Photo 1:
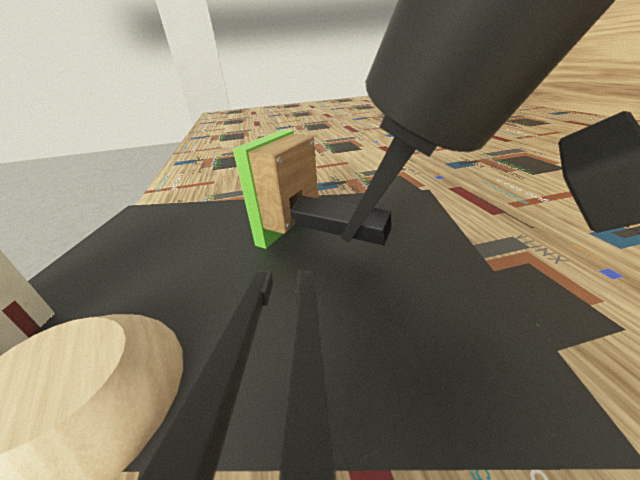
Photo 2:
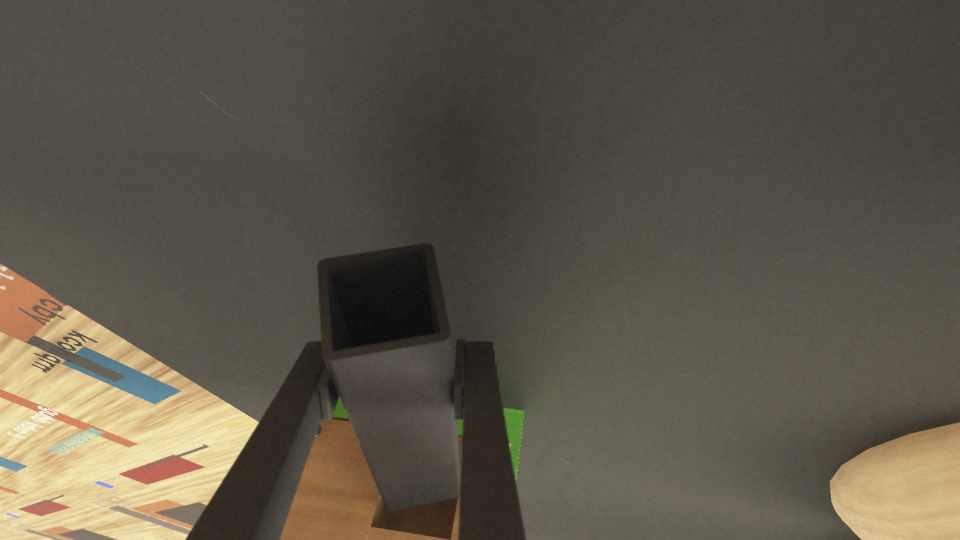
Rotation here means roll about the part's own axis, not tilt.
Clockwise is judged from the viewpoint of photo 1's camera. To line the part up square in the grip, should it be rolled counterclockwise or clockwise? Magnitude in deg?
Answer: Clockwise, 11.3 deg

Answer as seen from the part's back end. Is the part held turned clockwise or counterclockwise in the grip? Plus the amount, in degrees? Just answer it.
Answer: Counterclockwise, 11.3 deg

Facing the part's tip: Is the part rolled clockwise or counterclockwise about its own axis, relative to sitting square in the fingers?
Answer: Clockwise
